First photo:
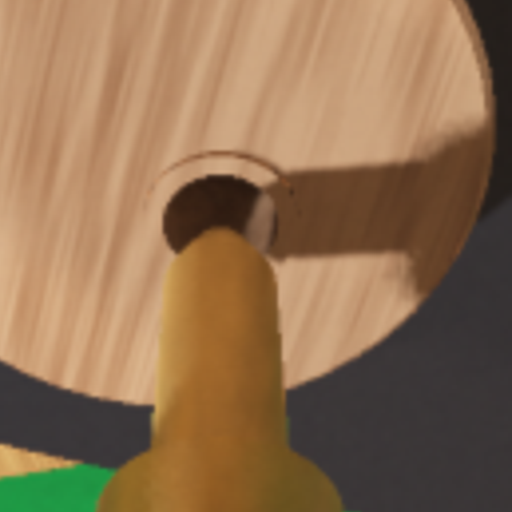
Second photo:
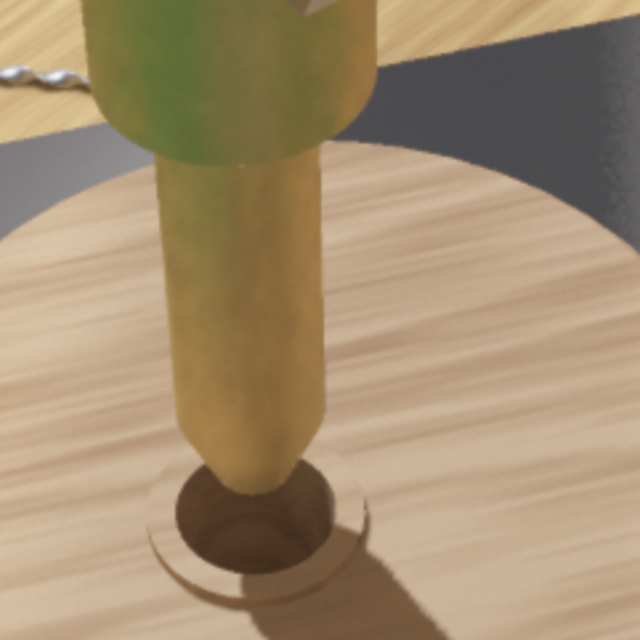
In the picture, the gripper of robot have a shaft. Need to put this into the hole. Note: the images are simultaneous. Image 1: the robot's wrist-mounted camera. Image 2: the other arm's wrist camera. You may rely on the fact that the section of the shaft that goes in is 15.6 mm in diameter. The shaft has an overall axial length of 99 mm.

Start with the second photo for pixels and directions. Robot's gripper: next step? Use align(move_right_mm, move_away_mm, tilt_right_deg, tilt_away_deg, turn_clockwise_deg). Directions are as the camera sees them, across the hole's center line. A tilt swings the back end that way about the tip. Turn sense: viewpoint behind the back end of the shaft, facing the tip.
align(0.0, 0.0, 0, 0, 0)
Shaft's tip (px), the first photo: [220, 251]
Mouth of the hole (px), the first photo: [220, 224]
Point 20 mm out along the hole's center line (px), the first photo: [220, 299]
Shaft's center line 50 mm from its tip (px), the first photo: [219, 486]
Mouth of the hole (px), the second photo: [255, 509]
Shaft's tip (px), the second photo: [253, 464]
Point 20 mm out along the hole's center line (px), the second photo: [249, 387]
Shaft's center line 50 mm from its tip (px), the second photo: [235, 118]
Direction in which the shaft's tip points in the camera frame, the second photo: [0.03, 0.70, 0.71]
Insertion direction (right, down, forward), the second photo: [0.03, 0.70, 0.71]
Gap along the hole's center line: 7.6 mm
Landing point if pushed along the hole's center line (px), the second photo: [255, 509]
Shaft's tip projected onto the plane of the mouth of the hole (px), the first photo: [220, 224]
